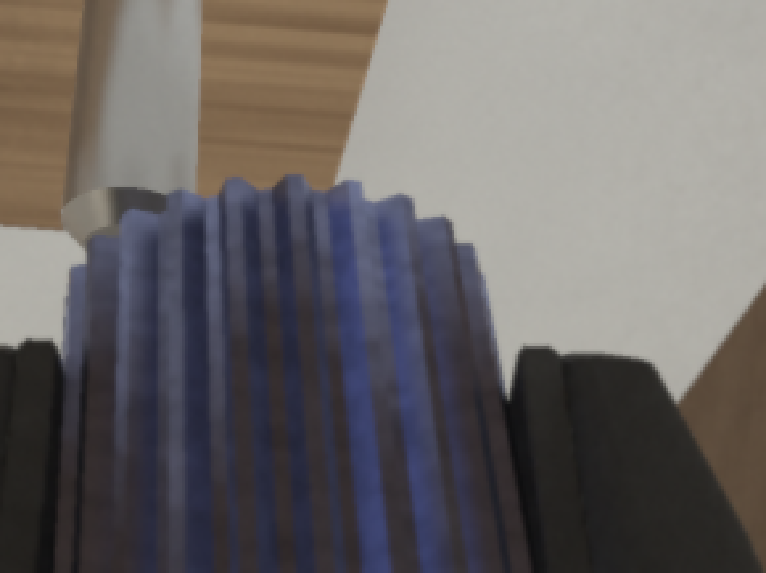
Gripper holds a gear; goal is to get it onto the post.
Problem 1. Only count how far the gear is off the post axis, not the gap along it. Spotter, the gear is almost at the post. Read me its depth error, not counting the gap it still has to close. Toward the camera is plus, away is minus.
+11.1 mm

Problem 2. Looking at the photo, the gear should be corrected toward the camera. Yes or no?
No

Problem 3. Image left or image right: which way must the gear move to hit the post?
Image left

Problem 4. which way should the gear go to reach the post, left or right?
left

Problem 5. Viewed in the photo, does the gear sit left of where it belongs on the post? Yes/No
No

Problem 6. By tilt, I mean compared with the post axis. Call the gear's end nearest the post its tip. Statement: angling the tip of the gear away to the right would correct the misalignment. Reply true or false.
true

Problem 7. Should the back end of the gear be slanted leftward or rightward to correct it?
It should be slanted leftward.

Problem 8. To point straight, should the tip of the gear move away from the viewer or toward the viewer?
toward

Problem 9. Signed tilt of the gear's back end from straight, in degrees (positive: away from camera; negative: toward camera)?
-4°
